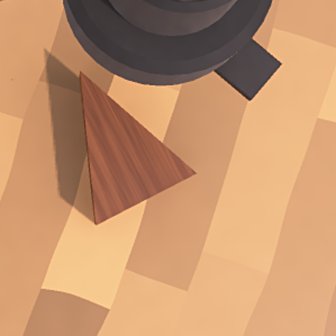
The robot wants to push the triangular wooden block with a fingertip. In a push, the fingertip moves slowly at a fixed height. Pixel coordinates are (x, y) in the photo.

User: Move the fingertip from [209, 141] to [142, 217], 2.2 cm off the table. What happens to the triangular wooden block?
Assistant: It slides, and turns clockwise by about 50° (seen from above).
